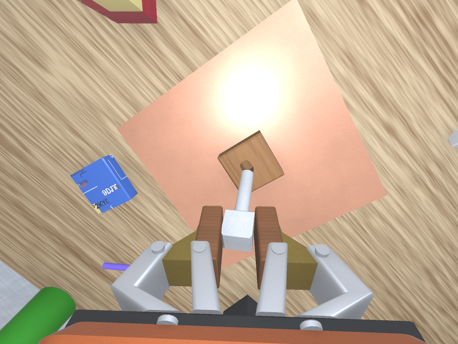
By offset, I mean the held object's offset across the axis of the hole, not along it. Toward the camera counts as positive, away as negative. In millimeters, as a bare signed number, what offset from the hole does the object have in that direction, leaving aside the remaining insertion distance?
-1.3
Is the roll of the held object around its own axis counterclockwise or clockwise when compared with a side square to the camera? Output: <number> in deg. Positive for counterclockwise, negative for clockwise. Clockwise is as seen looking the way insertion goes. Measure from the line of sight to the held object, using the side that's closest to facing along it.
7
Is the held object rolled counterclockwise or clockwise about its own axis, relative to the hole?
Clockwise
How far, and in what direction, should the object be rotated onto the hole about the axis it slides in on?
32 degrees counterclockwise
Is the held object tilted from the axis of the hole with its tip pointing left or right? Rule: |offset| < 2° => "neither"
Right
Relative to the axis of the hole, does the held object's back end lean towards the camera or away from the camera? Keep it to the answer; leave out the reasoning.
Away
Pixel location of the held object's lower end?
x=247, y=175
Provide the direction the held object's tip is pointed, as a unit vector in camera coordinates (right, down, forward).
[0.17, -0.67, 0.72]
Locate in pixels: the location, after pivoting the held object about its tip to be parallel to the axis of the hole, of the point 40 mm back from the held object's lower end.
x=246, y=208
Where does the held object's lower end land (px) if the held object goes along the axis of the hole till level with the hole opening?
x=247, y=169
